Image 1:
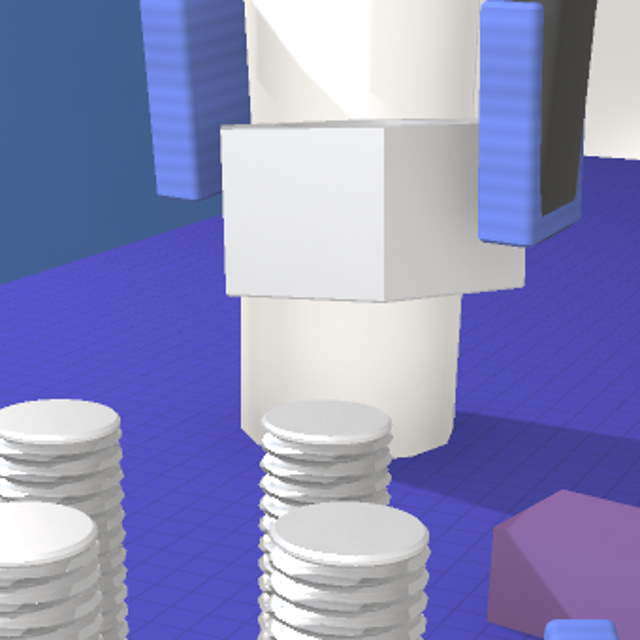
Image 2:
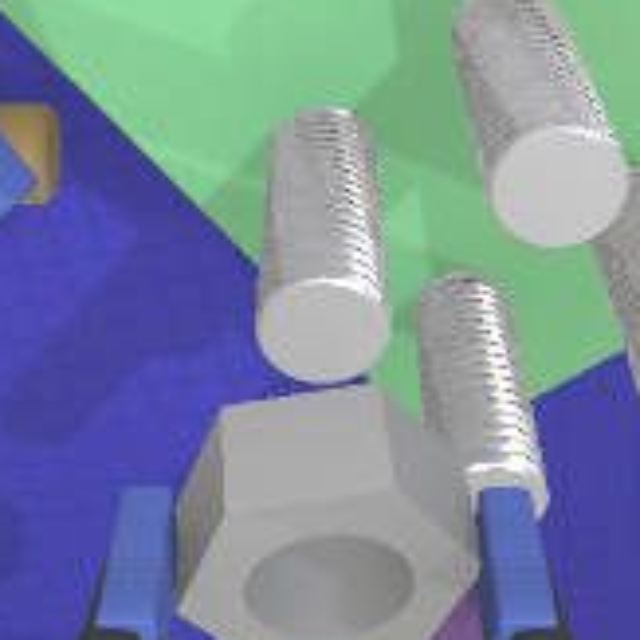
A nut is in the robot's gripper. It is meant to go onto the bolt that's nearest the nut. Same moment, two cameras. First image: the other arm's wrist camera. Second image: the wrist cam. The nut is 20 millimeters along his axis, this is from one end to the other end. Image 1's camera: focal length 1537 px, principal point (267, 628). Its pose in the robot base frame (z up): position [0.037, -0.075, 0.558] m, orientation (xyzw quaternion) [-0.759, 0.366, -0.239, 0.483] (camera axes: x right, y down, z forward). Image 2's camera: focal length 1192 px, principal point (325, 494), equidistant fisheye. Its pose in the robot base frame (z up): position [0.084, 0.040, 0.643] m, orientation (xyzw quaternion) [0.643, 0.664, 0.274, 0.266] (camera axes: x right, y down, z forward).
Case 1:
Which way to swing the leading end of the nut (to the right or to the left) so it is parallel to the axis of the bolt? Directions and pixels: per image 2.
Right
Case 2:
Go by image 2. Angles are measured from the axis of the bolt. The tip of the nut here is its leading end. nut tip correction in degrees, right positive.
5
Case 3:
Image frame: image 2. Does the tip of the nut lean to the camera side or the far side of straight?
It leans to the camera side, by 3°.
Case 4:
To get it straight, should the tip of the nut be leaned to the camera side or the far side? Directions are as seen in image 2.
Lean it 3° to the far side.
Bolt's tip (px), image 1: (349, 527)
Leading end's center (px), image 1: (368, 281)
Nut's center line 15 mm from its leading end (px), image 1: (367, 166)
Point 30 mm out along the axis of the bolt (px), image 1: (356, 322)
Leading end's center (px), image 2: (318, 483)
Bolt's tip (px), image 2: (322, 334)
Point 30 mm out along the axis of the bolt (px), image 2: (322, 452)
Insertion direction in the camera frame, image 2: [0.00, -0.71, 0.71]
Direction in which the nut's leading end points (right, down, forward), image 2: [-0.08, -0.74, 0.67]
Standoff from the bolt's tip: 35.3 mm
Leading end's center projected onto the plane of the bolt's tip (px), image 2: (319, 341)
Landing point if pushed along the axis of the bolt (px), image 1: (358, 525)
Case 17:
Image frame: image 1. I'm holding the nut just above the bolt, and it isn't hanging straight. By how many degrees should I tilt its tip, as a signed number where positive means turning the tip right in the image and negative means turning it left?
-2°
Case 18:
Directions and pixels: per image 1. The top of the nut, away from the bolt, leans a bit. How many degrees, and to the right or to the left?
2° to the left
